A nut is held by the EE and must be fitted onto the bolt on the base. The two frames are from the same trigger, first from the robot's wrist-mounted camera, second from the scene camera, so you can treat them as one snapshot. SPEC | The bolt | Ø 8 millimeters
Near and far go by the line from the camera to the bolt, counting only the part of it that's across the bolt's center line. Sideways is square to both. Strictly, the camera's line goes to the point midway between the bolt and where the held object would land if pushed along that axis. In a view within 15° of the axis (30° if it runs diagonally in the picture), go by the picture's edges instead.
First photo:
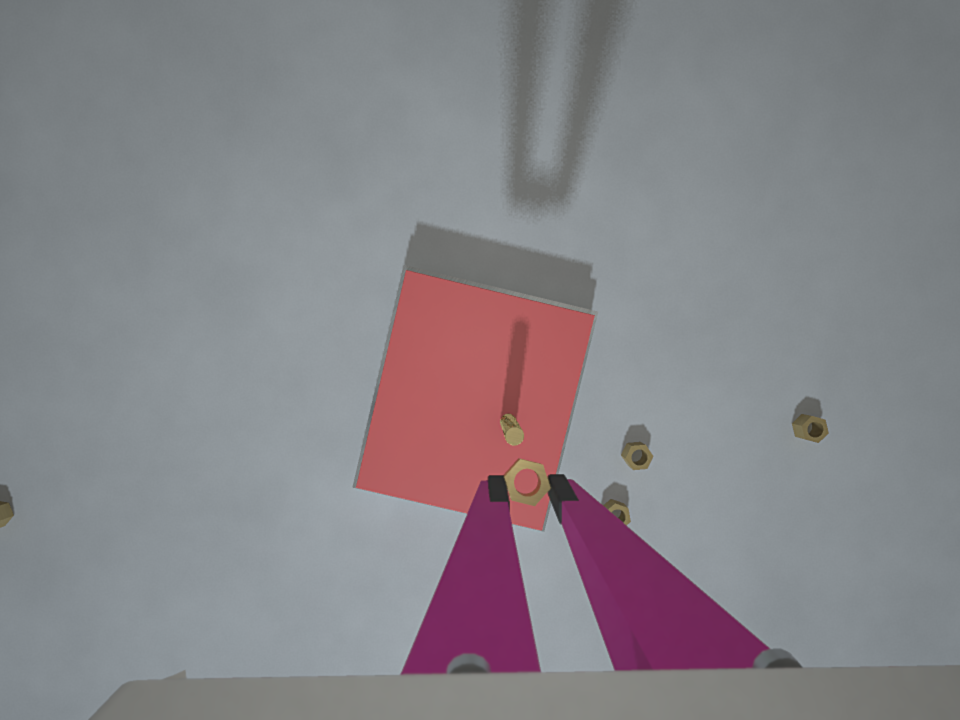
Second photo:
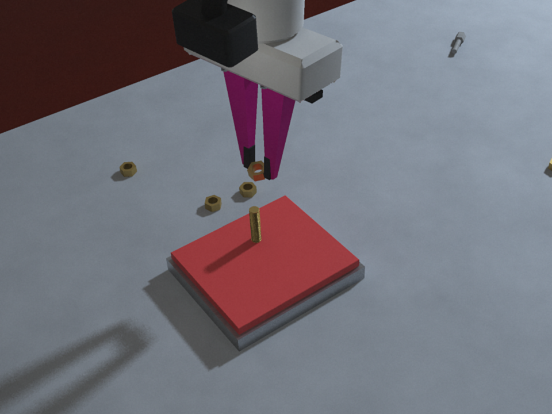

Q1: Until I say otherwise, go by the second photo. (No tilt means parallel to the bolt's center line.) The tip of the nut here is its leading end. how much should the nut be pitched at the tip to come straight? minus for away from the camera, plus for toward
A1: +10°
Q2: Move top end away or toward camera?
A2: away
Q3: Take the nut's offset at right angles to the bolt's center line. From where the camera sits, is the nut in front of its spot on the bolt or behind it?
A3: behind
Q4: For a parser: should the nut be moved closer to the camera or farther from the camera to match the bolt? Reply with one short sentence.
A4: It should be moved closer to the camera.
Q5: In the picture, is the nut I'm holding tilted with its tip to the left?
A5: No
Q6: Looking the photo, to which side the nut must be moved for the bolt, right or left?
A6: Left
